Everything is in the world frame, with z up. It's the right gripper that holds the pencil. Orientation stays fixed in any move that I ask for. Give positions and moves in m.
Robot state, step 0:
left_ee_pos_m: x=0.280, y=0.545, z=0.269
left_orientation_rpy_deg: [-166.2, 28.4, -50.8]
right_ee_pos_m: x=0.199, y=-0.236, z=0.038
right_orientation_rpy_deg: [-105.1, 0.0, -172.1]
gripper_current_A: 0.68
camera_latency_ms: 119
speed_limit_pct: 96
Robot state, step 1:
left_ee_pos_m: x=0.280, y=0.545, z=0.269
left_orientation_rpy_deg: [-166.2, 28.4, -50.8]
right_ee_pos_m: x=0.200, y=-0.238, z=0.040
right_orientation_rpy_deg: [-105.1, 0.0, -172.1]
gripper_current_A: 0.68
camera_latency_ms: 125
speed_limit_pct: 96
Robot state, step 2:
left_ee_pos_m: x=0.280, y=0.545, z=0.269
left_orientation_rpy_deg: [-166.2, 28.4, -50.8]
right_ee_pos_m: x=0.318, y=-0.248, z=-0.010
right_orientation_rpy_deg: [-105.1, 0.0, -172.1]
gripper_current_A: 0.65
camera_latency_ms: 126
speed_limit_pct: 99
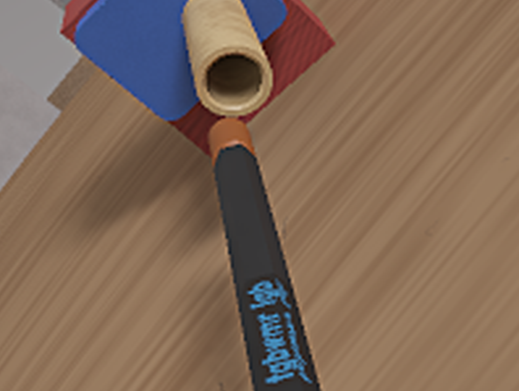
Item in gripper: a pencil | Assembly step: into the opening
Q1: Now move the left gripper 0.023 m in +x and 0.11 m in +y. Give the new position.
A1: x=0.303, y=0.655, z=0.269
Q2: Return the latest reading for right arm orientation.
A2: [-105.1, 0.0, -172.1]
